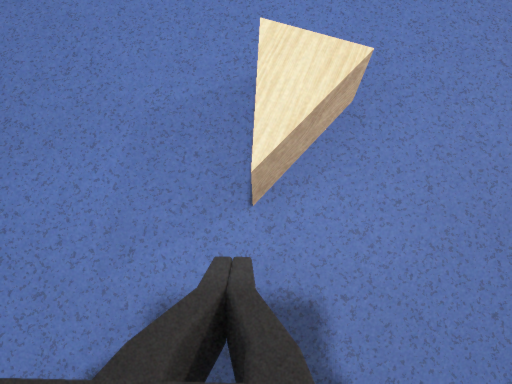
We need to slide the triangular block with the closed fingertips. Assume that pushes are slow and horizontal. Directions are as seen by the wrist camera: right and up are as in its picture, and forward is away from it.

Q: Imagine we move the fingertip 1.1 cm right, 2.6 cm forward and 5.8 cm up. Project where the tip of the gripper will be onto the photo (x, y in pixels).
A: (261, 138)

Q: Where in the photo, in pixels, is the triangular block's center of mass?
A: (293, 99)

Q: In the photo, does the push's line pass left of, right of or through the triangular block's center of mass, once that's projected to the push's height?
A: Left of it

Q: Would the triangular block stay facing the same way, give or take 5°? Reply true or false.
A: false

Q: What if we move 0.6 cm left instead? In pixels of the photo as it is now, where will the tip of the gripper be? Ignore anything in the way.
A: (215, 282)

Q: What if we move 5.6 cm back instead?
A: (211, 365)
